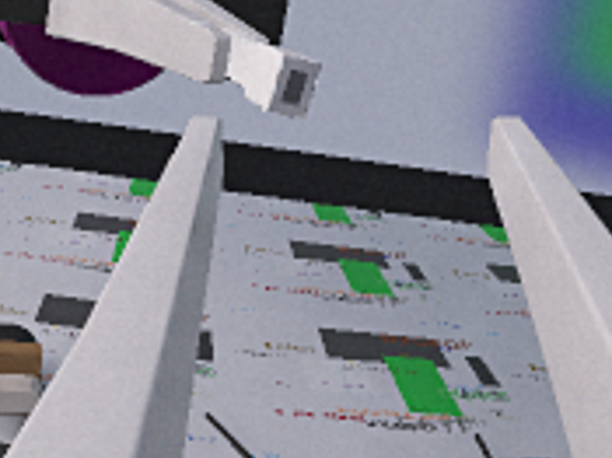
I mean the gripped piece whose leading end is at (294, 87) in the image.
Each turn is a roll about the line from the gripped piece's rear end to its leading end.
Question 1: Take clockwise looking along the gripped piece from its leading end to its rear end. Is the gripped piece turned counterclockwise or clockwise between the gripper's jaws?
Clockwise
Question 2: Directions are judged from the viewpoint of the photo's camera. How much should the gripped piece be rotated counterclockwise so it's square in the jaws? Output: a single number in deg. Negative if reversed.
7
